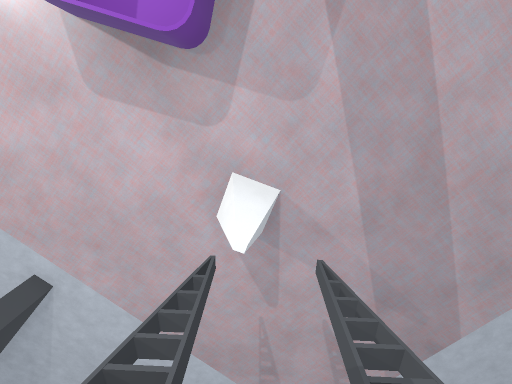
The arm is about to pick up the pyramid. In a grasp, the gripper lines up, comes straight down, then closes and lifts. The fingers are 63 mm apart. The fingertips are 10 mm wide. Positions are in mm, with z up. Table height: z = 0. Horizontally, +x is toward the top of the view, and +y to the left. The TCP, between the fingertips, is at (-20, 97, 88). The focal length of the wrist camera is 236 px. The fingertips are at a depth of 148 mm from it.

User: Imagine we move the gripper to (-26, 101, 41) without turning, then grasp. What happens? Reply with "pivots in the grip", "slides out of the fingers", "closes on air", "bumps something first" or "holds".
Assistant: holds

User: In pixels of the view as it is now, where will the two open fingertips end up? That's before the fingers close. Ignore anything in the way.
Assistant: (221, 233) and (297, 236)

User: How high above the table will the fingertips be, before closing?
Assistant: 41 mm

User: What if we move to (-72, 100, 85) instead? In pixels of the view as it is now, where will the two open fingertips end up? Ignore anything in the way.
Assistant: (215, 320) and (304, 324)

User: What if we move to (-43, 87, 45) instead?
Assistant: (238, 254) and (315, 257)
